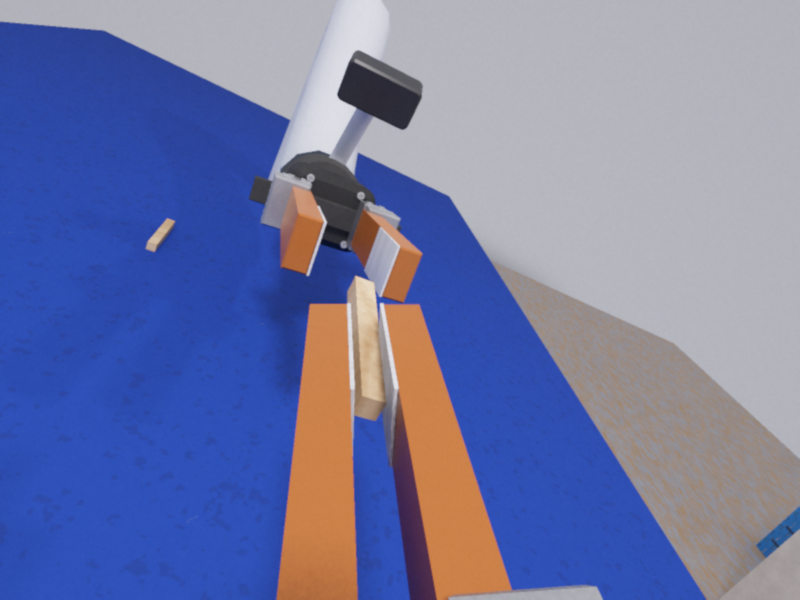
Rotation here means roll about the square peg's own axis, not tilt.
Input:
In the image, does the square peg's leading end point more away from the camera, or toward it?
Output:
away

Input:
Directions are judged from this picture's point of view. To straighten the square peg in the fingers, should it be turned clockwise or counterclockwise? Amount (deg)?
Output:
22.6° counterclockwise

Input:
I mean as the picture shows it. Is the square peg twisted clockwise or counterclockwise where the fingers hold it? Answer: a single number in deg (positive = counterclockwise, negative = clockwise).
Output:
-22.6

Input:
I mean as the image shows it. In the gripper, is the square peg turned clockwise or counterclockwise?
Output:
clockwise
